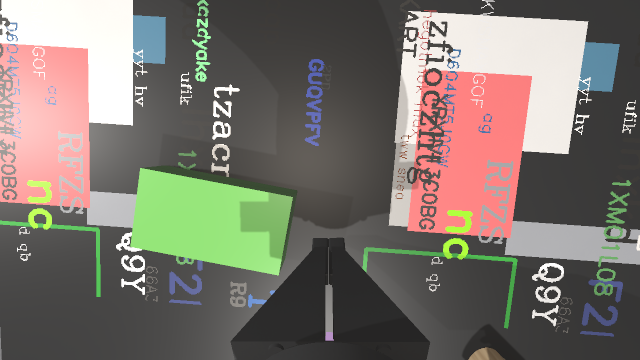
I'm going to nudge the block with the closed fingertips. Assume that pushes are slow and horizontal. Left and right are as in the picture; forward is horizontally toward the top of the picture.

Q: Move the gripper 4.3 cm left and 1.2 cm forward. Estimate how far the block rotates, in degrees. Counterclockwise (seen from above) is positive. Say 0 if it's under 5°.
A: 0

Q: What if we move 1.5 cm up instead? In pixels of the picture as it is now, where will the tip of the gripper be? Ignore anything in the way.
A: [328, 251]
